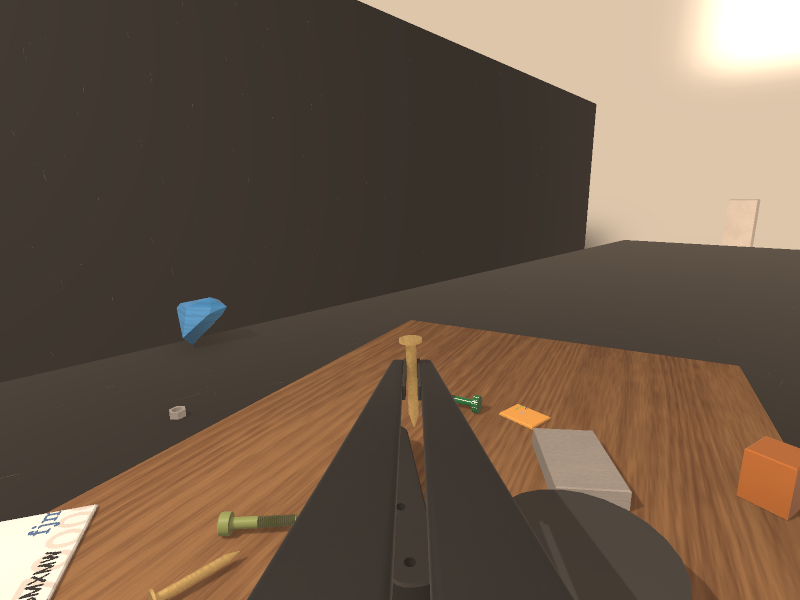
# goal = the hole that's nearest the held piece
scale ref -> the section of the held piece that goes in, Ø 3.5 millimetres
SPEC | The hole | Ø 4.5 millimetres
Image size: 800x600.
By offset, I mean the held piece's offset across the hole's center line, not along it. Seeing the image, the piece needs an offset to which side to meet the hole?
The left
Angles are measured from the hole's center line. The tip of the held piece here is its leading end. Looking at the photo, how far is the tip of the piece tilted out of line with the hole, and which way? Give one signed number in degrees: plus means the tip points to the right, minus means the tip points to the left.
2°
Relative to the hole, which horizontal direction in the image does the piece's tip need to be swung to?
Left
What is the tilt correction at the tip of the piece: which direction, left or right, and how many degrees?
Left, 2°
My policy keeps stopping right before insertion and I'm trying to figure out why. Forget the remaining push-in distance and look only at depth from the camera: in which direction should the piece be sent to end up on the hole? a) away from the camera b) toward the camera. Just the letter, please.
b
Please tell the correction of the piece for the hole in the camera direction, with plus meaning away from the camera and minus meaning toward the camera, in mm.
-4 mm
